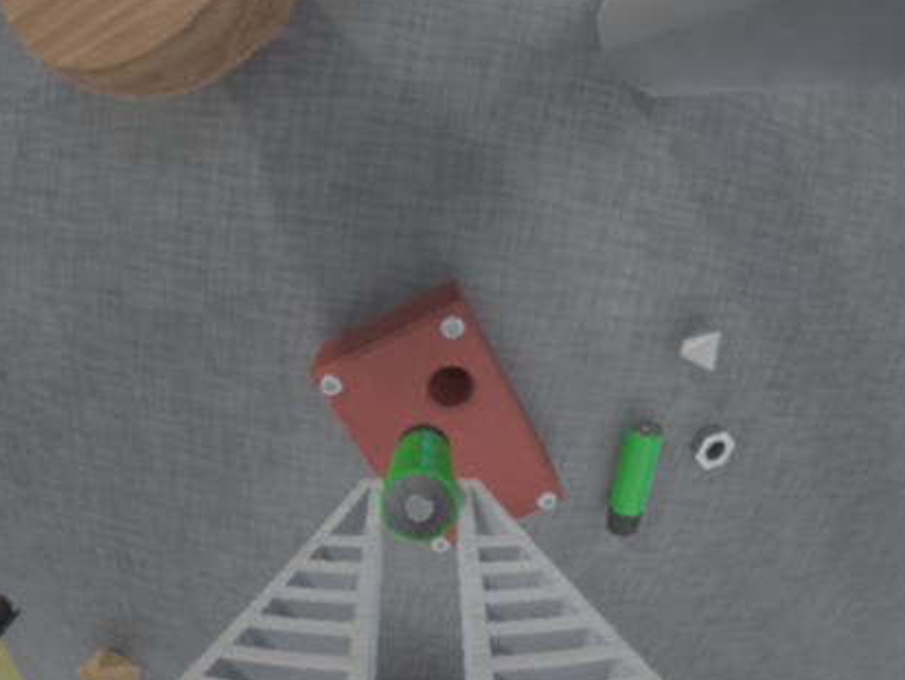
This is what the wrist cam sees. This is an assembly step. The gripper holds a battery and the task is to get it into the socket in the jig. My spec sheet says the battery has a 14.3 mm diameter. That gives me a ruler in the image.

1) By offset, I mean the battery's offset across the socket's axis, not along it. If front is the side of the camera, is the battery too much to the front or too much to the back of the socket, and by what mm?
Too much to the back, 4.0 mm.

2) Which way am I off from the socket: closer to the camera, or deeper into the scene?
Deeper into the scene.

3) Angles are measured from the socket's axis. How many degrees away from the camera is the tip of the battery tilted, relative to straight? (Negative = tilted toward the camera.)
21°

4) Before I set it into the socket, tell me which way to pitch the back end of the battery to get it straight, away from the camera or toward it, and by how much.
Away from the camera by 21°

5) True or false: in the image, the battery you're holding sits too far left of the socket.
True

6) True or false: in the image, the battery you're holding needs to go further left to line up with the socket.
False
